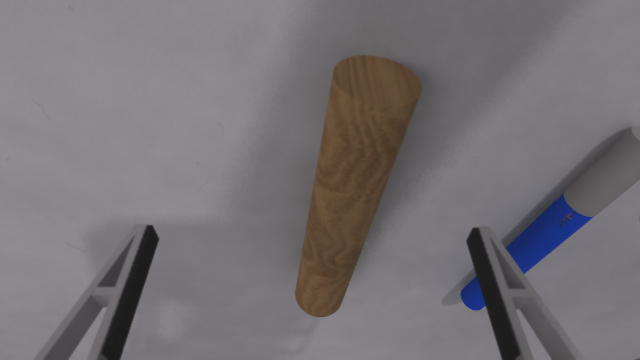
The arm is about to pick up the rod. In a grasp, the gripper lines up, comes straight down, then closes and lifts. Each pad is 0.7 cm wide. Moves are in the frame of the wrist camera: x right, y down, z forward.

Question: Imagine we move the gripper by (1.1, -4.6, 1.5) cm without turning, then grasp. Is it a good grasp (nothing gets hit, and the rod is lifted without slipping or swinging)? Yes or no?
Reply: Yes

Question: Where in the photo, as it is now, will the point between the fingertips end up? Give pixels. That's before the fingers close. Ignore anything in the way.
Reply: (345, 95)

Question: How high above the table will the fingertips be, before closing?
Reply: 0.9 cm
